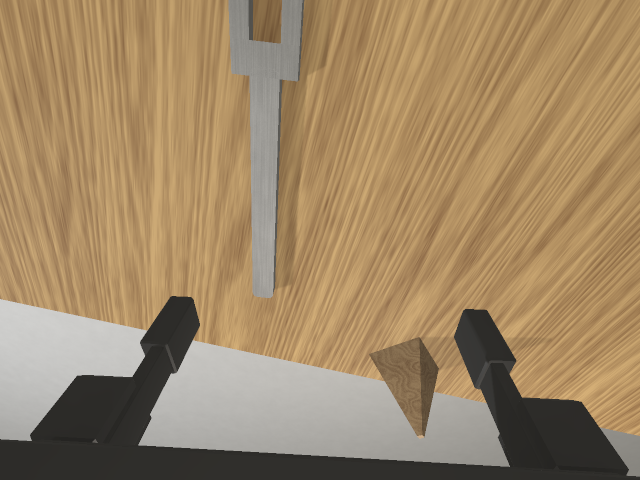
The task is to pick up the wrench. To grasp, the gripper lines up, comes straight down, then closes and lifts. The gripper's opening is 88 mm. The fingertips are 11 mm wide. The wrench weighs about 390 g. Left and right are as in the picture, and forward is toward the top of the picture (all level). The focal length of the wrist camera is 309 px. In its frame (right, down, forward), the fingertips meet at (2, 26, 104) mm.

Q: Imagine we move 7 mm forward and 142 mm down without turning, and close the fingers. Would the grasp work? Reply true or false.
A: false

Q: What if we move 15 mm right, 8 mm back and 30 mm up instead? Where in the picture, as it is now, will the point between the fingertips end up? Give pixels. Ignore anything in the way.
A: (380, 422)

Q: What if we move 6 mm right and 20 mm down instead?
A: (342, 281)
